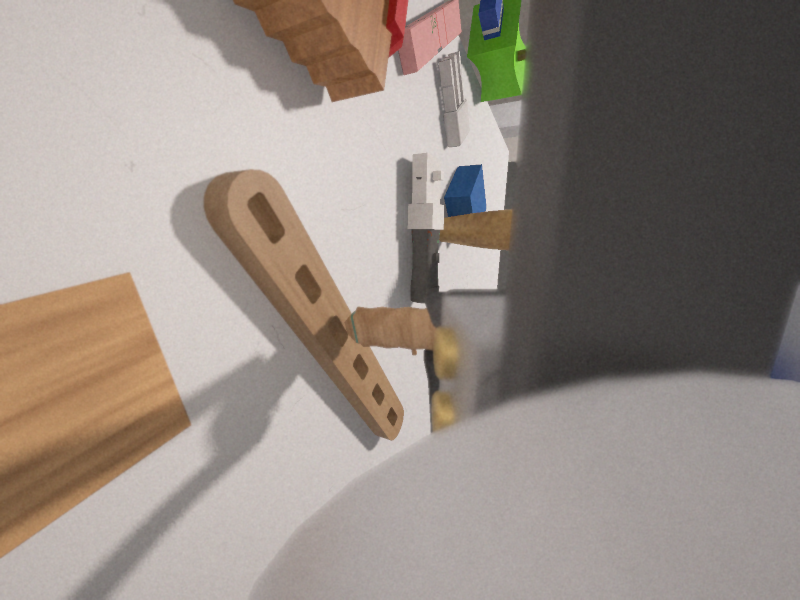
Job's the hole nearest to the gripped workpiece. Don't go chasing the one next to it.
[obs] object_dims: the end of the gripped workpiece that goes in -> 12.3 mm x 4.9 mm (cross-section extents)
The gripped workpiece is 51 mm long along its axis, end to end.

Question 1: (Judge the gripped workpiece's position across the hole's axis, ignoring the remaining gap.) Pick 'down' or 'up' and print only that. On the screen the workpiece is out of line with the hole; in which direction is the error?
up
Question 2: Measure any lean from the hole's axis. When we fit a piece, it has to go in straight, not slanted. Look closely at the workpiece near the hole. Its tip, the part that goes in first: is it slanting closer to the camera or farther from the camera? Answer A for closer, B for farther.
A
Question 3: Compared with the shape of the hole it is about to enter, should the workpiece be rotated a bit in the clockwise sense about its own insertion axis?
No
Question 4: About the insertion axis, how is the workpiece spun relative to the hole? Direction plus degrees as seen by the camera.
CW 23°
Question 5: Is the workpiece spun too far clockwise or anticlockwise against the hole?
clockwise
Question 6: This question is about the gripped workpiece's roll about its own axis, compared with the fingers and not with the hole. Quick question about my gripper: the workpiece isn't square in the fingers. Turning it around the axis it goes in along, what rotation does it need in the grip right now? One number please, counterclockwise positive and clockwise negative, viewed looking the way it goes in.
-11°
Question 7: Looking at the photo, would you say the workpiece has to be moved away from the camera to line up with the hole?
No
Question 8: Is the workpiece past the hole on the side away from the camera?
Yes
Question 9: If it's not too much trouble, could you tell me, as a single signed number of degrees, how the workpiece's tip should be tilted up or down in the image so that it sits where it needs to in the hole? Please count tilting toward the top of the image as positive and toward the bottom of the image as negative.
+7°
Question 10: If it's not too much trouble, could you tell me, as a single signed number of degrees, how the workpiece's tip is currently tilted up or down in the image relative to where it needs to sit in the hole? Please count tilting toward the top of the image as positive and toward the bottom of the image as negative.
-7°
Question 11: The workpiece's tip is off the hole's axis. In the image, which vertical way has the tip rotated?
Down
